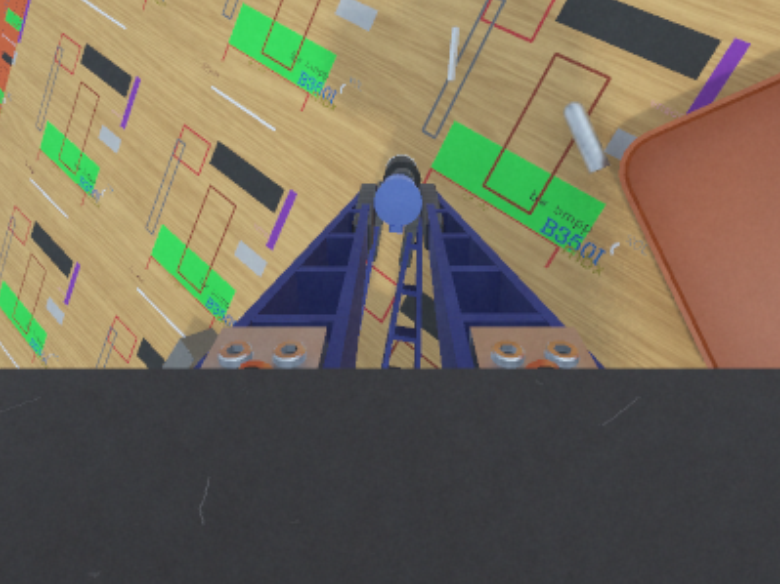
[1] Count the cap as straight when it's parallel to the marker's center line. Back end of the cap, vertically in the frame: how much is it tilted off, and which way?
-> 3.2°, up

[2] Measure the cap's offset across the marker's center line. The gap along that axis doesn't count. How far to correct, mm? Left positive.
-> -1.9 mm

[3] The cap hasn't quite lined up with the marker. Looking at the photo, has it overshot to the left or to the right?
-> It has overshot to the left.
